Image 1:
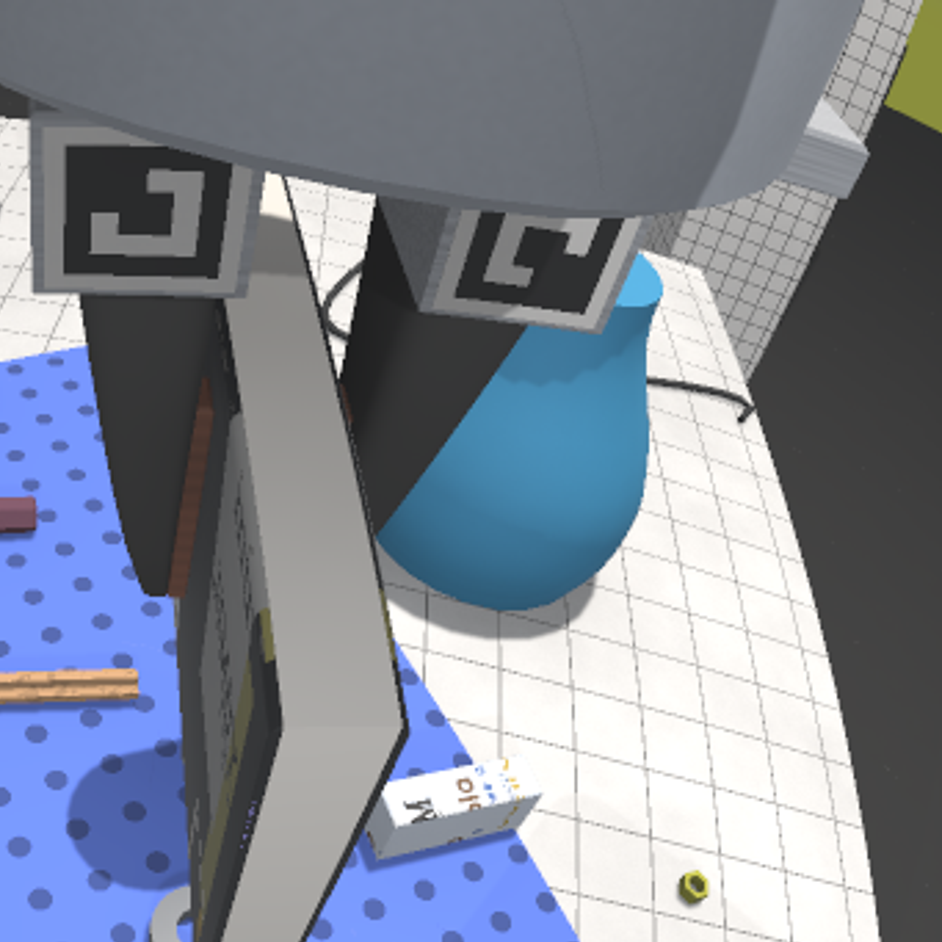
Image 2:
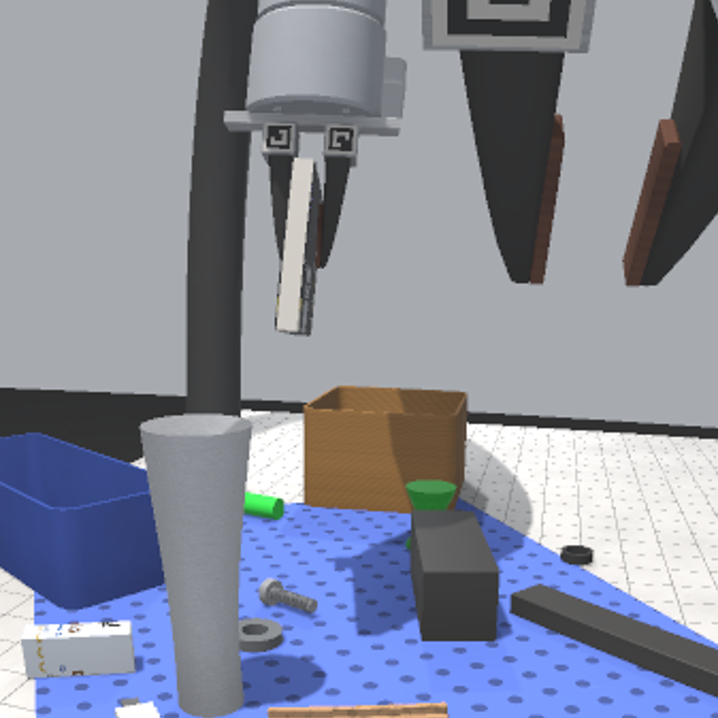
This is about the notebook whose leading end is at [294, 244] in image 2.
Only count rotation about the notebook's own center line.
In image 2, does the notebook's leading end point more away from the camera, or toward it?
toward
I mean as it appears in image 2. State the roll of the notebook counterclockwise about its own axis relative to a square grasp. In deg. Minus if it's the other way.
-2.5
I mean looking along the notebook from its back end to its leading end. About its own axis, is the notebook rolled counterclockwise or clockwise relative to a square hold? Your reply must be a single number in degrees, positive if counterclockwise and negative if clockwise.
2.5
